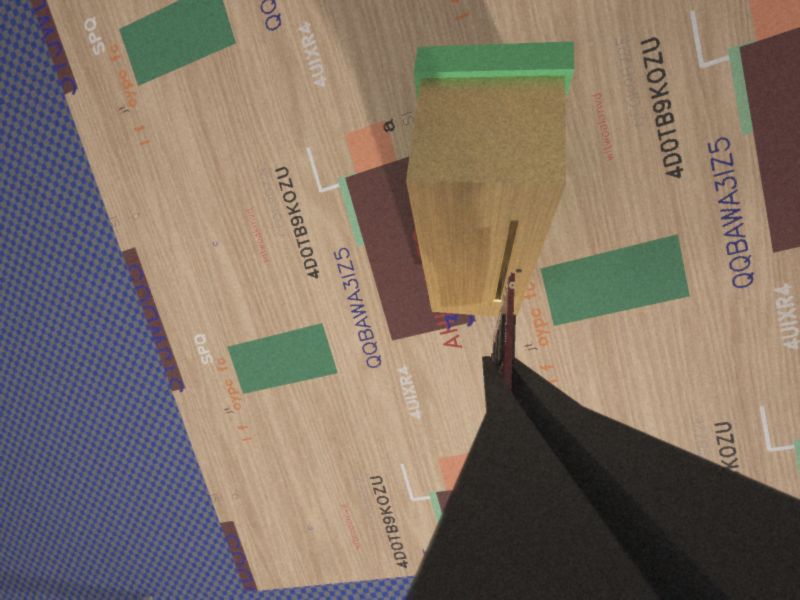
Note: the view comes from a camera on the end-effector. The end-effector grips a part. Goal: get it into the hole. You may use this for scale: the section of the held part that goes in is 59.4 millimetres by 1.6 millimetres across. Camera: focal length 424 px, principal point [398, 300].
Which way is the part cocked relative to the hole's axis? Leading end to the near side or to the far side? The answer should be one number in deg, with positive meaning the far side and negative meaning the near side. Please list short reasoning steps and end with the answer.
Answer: If it were straight, the part would be seen about 70° from end-on
It's seen about 70° from end-on
Its rear end leans 70 - 70 = 0°
Final answer: 0
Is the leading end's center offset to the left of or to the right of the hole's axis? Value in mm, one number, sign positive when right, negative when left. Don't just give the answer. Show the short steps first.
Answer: Leading end at [501, 311], hole at [504, 269]
Gap along the axis ≈ 14.8 mm
Pushed straight in, it lands at [503, 269]
Its miss has a component of 0.7 px left
Scale that way ≈ 3.09 px/mm
Offset = 0.7 / 3.09 = 0.2 mm
Final answer: -0.2
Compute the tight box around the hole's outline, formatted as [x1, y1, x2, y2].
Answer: [494, 222, 518, 301]
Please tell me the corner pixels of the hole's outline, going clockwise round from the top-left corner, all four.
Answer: [510, 222], [518, 222], [500, 301], [494, 300]
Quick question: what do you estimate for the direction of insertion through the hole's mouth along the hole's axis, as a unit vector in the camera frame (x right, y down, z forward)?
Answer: [0.13, -0.93, 0.34]
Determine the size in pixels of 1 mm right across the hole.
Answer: 3.1
